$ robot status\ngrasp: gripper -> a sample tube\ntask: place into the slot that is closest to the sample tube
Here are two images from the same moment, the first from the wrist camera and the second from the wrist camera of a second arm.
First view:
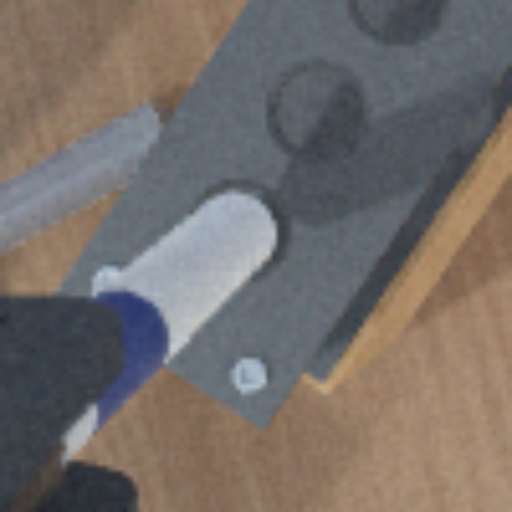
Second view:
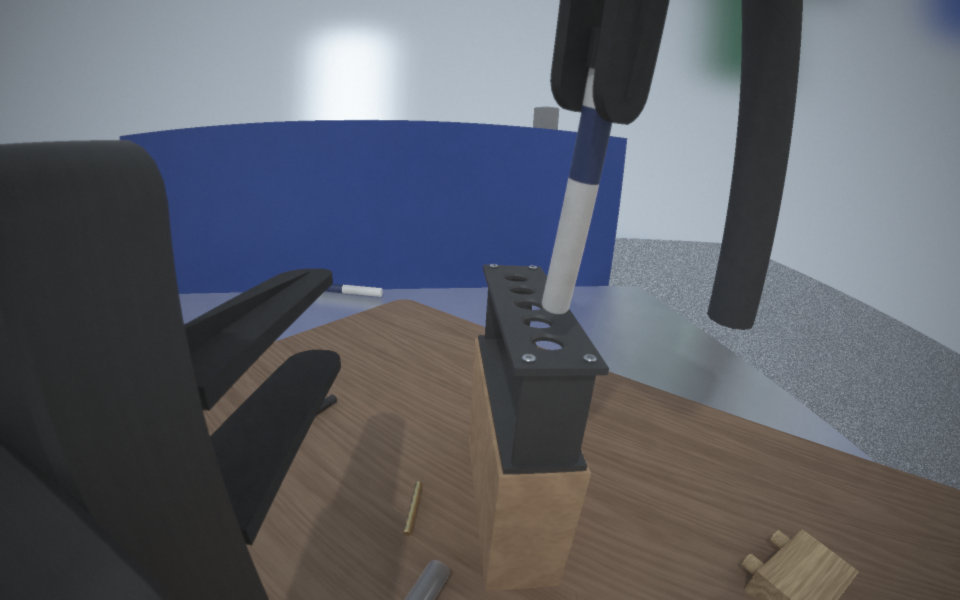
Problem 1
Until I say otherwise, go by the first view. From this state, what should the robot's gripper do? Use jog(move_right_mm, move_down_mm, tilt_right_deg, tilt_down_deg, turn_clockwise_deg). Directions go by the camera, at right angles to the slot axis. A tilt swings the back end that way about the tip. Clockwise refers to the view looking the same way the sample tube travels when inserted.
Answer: jog(-2.6, 0.9, 2, -9, 0)
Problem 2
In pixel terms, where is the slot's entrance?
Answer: (239, 230)
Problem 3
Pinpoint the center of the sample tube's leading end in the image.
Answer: (237, 230)
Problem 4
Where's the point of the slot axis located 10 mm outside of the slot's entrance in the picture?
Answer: (222, 235)
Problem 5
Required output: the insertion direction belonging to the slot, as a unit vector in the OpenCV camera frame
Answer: [-0.04, -0.12, 0.99]
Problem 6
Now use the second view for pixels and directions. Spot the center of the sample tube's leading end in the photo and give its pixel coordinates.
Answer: (554, 307)
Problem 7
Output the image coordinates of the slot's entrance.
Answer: (547, 341)
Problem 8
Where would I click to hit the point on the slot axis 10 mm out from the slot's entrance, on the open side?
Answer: (551, 316)
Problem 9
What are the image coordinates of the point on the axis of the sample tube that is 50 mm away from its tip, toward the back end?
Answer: (585, 174)
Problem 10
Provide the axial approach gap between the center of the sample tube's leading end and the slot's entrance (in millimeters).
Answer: 12.7 mm
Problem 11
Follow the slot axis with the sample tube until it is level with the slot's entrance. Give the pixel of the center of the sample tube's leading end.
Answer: (550, 338)
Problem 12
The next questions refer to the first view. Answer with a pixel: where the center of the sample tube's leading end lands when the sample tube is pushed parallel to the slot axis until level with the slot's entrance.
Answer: (259, 224)
